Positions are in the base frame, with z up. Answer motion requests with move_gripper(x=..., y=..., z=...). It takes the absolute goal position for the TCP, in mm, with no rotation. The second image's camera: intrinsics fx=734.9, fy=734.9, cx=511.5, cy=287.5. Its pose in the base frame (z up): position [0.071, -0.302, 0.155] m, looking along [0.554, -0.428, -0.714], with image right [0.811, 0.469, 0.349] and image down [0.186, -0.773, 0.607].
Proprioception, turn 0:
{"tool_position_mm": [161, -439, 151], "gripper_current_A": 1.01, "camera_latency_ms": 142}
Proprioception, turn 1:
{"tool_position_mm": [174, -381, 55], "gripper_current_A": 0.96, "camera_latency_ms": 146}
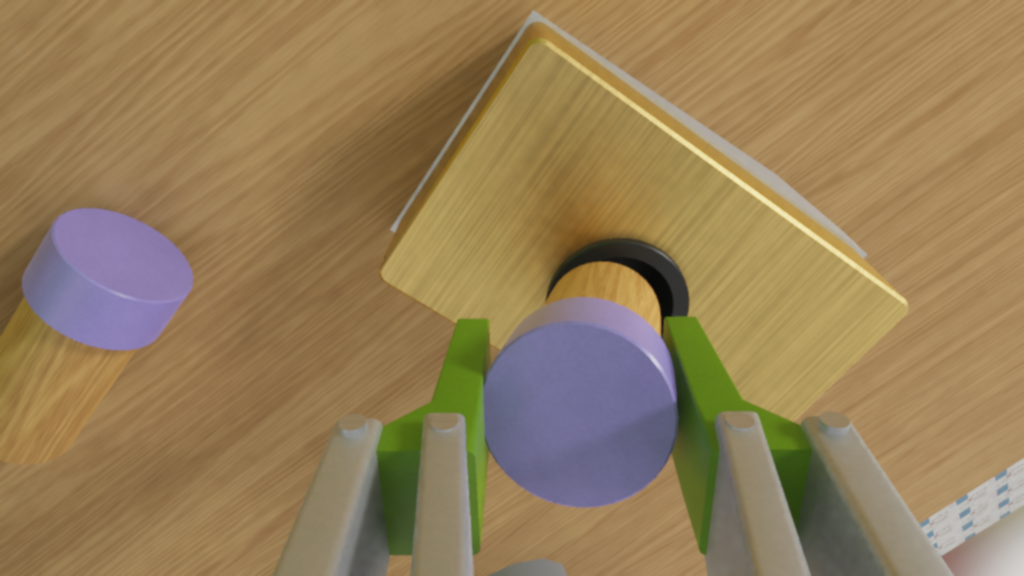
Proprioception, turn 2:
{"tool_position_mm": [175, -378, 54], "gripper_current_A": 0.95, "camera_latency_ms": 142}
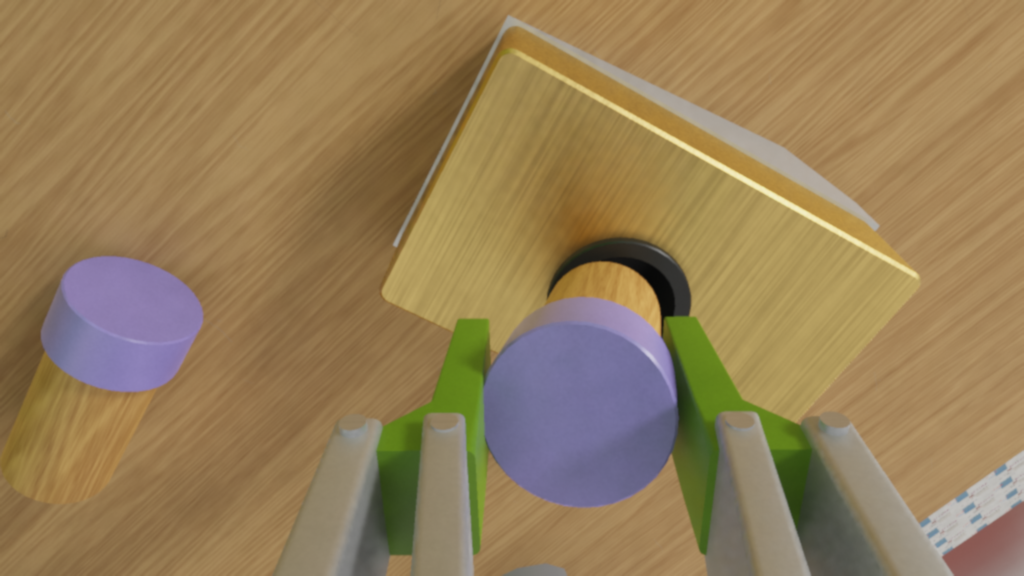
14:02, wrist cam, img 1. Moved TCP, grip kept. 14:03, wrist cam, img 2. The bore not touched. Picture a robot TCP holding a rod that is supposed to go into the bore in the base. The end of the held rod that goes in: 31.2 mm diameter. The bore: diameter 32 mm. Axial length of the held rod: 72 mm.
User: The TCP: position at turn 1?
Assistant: [174, -381, 55]
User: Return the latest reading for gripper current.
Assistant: 0.95 A
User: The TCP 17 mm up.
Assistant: move_gripper(x=175, y=-378, z=71)
